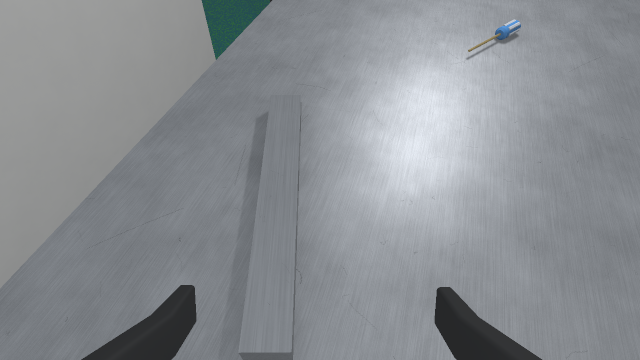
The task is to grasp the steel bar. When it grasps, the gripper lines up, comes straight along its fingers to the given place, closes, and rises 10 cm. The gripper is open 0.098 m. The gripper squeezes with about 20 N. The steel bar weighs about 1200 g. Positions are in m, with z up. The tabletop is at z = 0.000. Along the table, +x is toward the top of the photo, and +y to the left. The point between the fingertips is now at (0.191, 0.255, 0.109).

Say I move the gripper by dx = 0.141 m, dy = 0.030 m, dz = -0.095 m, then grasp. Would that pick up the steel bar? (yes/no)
yes

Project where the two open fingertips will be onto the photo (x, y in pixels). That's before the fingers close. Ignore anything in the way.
(226, 183) and (338, 184)

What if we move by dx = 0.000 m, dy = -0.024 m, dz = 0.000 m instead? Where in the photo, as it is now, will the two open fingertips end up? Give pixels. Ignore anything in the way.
(255, 304) and (494, 306)

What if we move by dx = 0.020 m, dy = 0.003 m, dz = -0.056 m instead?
(223, 304) and (396, 306)

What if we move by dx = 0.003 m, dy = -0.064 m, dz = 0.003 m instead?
(352, 295) and (592, 297)

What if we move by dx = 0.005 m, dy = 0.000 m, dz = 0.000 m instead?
(198, 291) and (432, 293)
